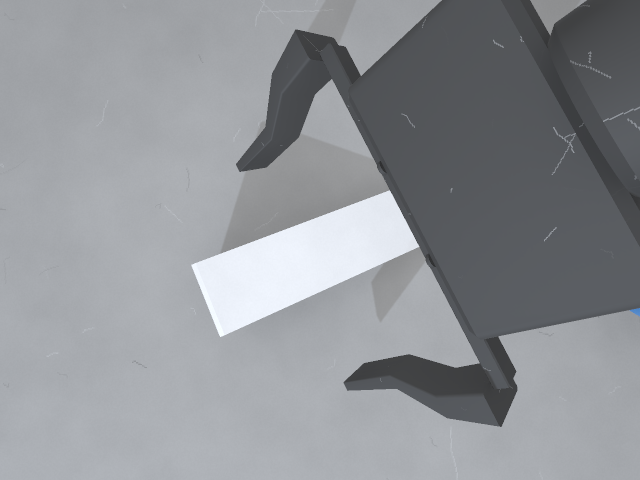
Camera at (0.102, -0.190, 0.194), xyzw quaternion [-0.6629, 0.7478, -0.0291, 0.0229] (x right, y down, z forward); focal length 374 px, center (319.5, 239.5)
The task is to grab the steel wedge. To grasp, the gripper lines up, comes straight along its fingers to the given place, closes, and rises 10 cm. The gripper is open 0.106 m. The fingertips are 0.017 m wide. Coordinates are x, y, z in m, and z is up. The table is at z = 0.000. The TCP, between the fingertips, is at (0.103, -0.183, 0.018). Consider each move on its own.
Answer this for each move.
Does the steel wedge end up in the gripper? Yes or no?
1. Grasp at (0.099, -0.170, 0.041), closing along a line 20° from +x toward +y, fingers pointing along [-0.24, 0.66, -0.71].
No
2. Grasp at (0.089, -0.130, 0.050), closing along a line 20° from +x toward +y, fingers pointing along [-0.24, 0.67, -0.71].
No
